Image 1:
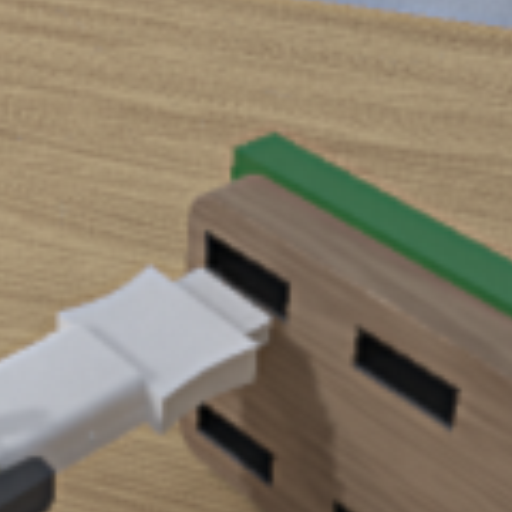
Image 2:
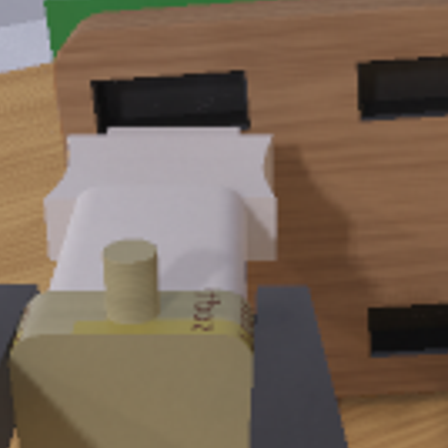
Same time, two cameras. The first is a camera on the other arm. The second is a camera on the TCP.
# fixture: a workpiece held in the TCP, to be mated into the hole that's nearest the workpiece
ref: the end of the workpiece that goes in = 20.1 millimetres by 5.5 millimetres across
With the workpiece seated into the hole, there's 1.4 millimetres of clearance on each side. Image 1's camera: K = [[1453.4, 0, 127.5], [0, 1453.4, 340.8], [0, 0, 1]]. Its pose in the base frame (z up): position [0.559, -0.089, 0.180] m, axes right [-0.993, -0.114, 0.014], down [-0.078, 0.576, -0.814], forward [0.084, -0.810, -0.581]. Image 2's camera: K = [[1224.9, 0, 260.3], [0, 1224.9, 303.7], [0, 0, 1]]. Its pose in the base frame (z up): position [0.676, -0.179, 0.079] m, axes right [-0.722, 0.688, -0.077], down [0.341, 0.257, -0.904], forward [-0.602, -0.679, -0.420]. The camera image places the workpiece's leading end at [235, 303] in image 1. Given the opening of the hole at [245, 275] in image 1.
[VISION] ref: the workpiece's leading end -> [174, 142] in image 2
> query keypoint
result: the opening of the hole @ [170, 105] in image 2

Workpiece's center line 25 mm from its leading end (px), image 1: [137, 357]
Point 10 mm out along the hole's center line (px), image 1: [206, 293]
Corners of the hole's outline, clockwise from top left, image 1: [207, 232], [288, 283], [285, 320], [205, 268]
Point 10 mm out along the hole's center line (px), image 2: [164, 124]
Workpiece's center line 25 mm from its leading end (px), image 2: [164, 208]
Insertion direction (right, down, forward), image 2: [0.02, -0.42, 0.91]
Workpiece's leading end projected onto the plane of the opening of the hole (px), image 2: [175, 138]
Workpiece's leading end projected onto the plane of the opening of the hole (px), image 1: [244, 299]

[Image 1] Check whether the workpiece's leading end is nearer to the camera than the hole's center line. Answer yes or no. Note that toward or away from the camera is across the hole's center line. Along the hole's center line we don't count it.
No

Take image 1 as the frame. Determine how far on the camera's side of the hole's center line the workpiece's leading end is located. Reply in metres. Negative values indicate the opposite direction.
-0.0034

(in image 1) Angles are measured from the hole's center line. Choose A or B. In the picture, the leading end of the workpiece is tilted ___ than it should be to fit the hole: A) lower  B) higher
B

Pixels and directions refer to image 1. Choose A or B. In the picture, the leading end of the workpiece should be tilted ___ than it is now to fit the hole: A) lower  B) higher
A

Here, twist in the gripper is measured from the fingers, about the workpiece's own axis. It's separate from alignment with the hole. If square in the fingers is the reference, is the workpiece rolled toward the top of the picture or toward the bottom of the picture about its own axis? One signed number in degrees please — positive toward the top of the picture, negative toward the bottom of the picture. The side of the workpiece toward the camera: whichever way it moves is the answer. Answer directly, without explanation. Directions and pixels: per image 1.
0

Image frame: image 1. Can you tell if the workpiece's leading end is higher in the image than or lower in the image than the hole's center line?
Lower

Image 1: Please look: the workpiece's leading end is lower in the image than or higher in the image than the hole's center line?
Lower

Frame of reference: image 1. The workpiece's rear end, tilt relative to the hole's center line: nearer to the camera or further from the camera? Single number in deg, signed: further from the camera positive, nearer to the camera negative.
+1

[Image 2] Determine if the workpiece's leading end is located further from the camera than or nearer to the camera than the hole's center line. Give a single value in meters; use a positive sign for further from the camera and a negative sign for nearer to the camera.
+0.0048

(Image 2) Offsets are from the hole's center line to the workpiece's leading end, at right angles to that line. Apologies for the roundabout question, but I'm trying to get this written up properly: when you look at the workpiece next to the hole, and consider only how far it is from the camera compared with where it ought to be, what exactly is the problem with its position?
It's too far from the camera
